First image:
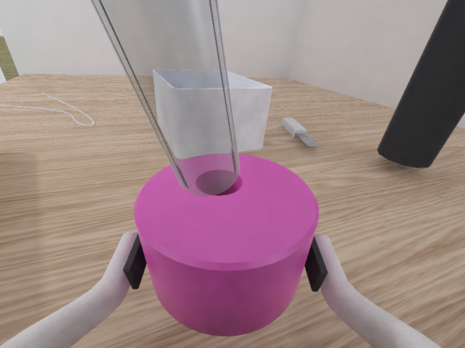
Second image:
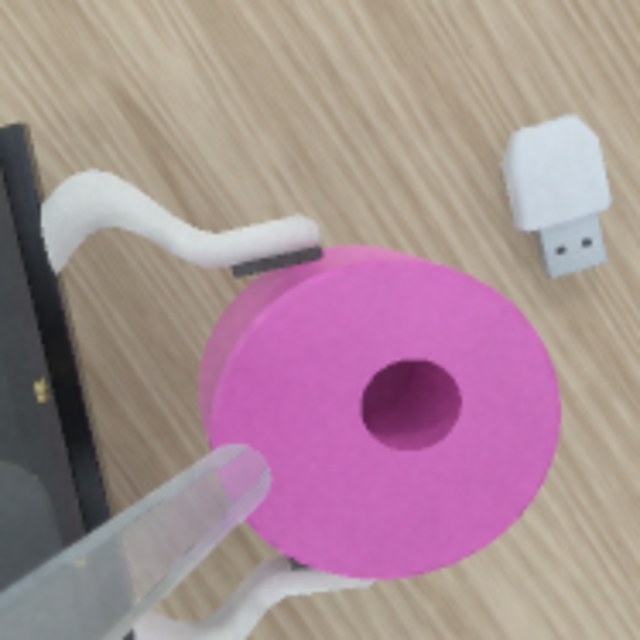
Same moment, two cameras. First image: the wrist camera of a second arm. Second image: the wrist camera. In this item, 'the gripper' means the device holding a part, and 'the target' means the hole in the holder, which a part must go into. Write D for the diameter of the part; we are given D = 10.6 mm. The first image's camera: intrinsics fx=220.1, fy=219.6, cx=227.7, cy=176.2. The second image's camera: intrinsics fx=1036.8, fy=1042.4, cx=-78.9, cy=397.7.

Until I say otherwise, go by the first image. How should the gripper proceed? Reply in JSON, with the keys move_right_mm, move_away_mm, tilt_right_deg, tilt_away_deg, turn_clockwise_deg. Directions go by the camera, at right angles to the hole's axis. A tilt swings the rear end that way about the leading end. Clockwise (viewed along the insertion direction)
{"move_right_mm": 2.3, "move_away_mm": 31.8, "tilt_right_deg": 9, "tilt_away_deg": 18, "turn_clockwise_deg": 0}
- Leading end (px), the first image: (208, 170)
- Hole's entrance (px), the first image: (219, 181)
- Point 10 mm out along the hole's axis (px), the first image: (219, 155)
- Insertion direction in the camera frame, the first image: [-0.02, 0.85, 0.53]
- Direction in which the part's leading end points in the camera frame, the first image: [0.13, 0.64, 0.76]
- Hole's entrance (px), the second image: (410, 405)
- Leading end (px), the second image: (236, 476)
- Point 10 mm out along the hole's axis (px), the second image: (427, 419)
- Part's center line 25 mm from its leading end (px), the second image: (193, 511)
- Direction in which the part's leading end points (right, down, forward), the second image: [0.50, -0.13, 0.86]
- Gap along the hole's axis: 23.1 mm
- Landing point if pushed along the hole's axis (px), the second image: (222, 439)
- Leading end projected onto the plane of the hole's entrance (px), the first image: (211, 259)
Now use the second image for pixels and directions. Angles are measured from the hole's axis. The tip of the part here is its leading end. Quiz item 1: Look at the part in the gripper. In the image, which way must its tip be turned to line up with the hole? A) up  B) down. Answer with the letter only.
A
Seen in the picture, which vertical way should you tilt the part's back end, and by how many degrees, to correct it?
Down, 3.6°
